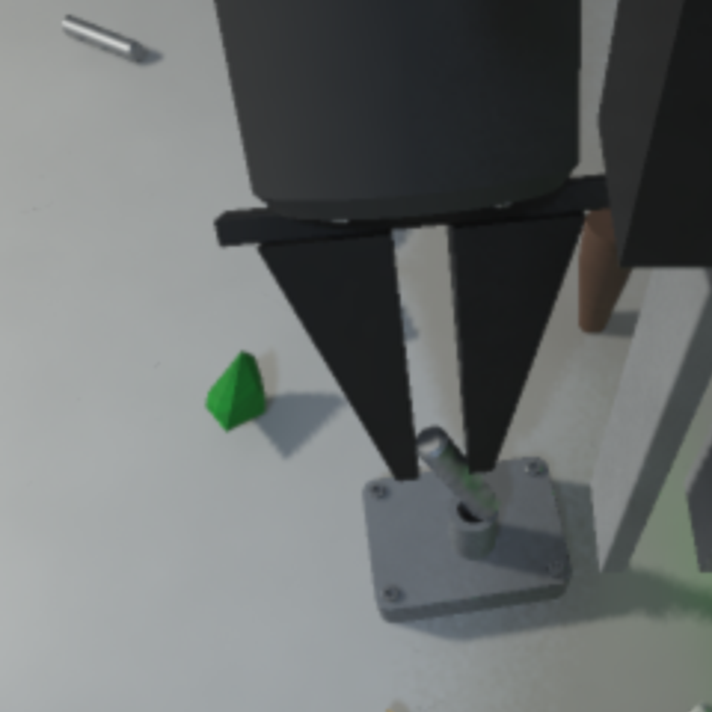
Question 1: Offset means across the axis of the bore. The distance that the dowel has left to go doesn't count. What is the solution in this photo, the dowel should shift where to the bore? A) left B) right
A
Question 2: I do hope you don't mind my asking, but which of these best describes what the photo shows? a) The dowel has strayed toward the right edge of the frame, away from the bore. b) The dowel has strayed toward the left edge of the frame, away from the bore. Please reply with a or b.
a
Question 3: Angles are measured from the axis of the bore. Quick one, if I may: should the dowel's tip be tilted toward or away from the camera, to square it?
Toward
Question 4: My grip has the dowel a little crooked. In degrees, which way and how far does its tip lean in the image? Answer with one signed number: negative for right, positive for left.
-20°
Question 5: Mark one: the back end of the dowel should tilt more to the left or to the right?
right
